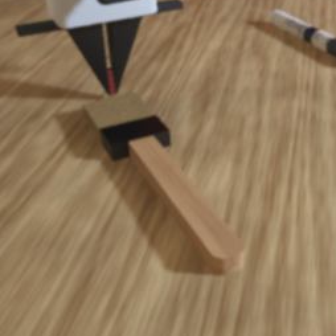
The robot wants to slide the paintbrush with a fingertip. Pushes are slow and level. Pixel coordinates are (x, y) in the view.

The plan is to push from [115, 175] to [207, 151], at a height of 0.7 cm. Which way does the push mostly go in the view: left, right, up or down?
right

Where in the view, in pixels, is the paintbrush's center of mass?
[146, 151]

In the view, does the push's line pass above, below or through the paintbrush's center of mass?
Below it

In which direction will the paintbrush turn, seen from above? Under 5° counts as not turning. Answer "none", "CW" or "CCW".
CCW
